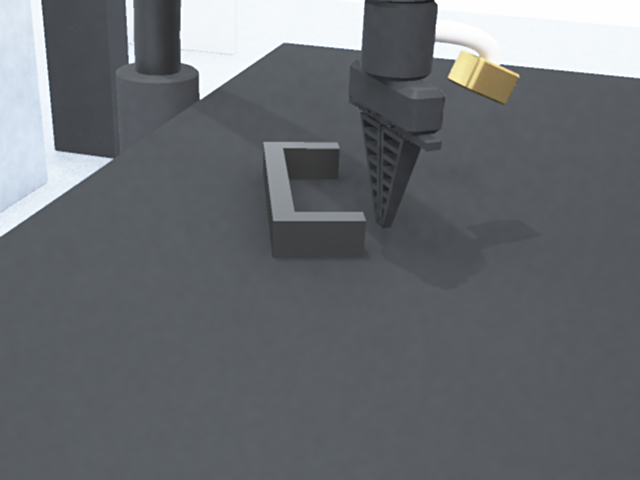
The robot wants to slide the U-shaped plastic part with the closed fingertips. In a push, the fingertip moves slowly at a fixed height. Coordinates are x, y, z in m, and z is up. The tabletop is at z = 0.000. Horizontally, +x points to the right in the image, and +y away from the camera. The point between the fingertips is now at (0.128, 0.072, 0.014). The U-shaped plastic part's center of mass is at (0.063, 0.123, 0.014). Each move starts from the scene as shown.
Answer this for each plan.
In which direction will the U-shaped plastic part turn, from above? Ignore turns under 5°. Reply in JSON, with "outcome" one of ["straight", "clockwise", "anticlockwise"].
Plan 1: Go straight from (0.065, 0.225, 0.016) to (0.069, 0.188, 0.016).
{"outcome": "straight"}
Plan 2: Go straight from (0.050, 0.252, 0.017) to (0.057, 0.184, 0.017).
{"outcome": "straight"}
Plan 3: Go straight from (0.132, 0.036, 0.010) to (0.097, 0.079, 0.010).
{"outcome": "straight"}
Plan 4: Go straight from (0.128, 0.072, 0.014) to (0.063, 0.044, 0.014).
{"outcome": "clockwise"}
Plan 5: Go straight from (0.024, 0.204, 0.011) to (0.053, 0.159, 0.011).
{"outcome": "clockwise"}
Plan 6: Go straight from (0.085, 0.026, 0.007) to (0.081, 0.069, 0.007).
{"outcome": "straight"}
